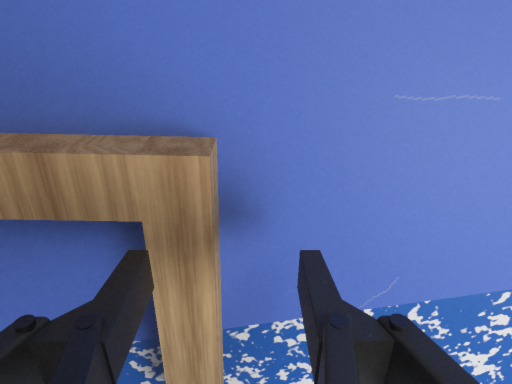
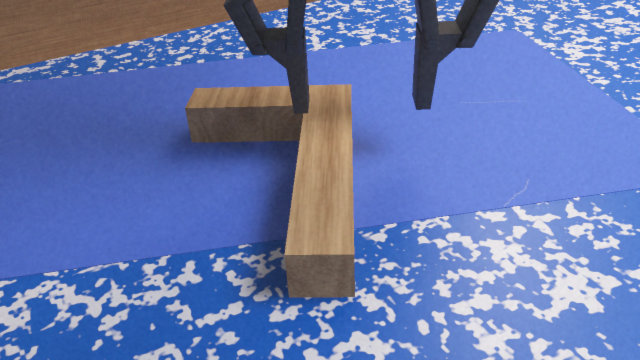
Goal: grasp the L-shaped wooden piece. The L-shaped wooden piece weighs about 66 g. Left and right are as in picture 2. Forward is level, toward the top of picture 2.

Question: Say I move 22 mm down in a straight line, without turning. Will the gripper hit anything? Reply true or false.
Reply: true
